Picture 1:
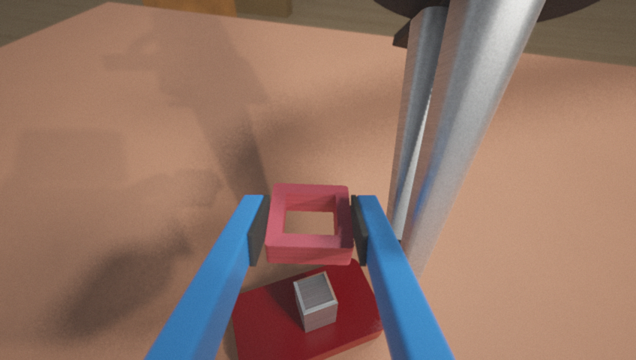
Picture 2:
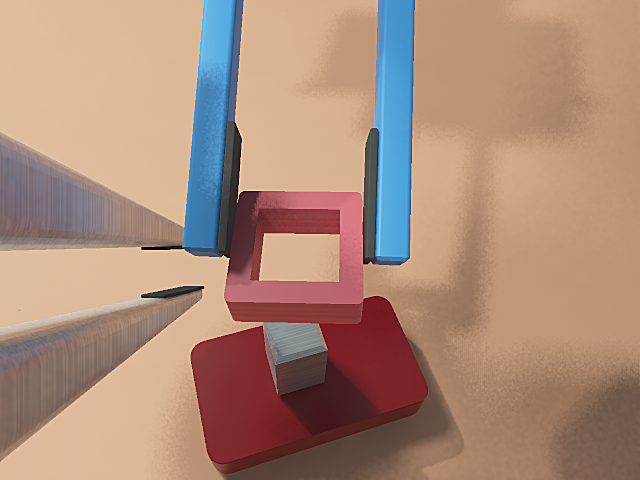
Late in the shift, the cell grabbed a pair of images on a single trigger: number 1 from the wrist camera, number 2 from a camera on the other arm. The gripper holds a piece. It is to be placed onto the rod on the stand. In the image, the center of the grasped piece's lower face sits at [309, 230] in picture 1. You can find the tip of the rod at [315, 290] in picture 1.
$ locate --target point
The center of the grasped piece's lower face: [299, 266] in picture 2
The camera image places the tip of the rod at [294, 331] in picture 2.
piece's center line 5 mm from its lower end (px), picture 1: [309, 221]
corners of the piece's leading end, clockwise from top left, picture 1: [274, 200], [344, 203], [350, 265], [266, 263]
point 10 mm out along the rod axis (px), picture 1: [314, 281]
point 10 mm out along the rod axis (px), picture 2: [294, 315]
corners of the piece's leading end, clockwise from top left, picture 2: [246, 216], [360, 217], [361, 324], [231, 322]
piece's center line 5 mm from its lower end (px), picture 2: [298, 255]
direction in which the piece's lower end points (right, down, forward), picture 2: [0.03, 0.54, 0.84]
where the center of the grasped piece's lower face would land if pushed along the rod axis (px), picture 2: [299, 346]
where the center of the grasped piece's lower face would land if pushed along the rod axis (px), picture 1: [311, 280]

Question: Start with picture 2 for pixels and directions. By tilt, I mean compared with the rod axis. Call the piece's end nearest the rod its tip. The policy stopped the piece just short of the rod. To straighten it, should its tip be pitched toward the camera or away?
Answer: Its tip should be pitched toward the camera.

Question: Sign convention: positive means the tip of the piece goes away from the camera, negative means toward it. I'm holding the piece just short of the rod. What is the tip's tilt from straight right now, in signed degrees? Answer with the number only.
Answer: 4

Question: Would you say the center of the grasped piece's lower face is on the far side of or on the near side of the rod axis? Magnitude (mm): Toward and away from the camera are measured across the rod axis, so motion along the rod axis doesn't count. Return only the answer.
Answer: near side, 5 mm

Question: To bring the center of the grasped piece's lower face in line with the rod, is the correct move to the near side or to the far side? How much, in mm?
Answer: far side, 5 mm

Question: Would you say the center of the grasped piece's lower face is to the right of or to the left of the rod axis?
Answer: right

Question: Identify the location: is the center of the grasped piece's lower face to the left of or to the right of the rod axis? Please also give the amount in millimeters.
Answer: right, 1 mm

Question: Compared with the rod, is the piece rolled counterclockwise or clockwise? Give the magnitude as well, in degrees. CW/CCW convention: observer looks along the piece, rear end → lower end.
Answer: clockwise, 20 deg

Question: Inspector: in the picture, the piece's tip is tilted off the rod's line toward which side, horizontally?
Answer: Right

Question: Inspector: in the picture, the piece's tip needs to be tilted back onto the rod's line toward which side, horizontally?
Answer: Left

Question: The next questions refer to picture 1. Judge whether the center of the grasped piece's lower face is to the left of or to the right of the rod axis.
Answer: left
